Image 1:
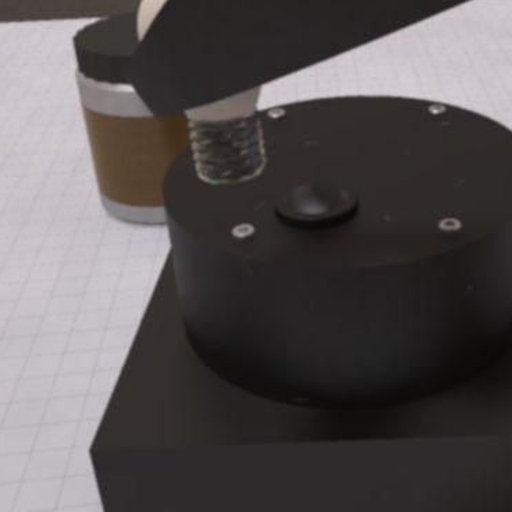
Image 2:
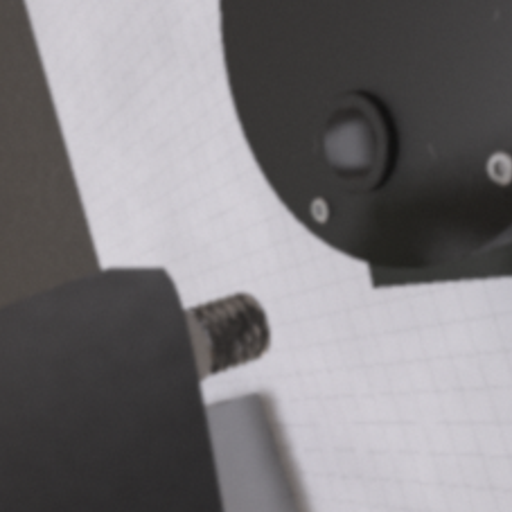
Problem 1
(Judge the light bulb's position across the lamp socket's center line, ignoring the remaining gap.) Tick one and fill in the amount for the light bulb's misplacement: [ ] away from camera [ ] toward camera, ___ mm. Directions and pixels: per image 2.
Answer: Away from camera, 14 mm

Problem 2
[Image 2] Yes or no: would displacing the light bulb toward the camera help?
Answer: Yes

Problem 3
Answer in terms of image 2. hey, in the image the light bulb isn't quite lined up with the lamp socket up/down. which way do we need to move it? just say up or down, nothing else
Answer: up

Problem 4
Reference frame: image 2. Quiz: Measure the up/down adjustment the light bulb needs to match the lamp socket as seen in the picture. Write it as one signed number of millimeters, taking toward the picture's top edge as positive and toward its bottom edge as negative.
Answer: +30 mm

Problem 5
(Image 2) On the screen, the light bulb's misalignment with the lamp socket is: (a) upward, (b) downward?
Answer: (b) downward
